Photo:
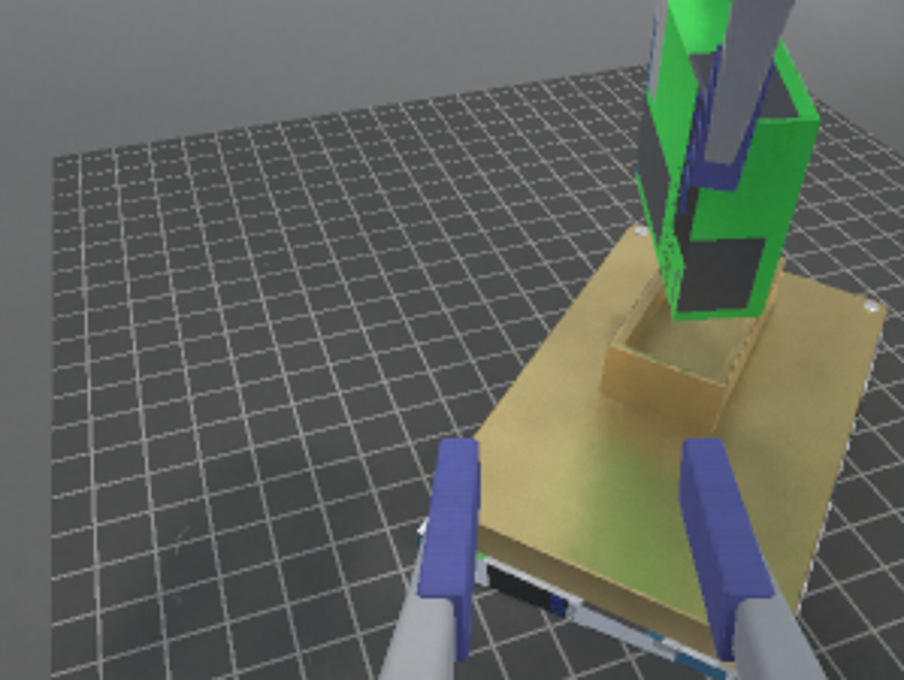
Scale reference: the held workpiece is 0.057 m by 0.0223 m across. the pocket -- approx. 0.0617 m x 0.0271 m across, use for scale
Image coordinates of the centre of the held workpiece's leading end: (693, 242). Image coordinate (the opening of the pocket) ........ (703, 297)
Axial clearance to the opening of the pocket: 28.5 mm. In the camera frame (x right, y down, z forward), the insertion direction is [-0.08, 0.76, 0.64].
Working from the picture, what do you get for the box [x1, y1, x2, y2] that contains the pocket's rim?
[624, 233, 773, 374]
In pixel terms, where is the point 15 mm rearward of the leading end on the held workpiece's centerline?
(702, 199)
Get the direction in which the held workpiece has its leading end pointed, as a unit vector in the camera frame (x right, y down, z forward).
[-0.02, 0.66, 0.75]
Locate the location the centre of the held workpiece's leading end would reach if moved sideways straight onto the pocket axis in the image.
(724, 217)
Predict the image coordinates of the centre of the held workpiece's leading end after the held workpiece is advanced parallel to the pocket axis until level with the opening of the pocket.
(674, 323)
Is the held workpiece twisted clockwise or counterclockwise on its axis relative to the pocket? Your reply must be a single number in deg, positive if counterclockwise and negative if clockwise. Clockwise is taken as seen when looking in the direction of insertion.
+31
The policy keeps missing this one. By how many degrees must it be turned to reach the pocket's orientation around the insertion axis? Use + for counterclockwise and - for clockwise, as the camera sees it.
-31°
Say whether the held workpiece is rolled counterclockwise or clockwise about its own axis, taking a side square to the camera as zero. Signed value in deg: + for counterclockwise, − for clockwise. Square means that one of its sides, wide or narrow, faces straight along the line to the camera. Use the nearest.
+20
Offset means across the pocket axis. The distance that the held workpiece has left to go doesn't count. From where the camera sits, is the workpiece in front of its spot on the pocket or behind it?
in front
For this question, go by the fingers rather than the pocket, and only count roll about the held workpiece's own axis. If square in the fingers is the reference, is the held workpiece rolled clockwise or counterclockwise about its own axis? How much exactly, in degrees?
counterclockwise, 15 degrees
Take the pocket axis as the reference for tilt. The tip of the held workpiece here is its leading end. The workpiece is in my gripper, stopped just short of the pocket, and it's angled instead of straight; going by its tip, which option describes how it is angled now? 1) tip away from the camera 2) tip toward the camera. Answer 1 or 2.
1
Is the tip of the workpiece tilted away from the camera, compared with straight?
Yes
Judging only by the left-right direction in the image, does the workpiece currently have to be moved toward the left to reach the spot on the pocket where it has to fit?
No
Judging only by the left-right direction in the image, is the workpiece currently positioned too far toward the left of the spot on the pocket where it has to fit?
Yes
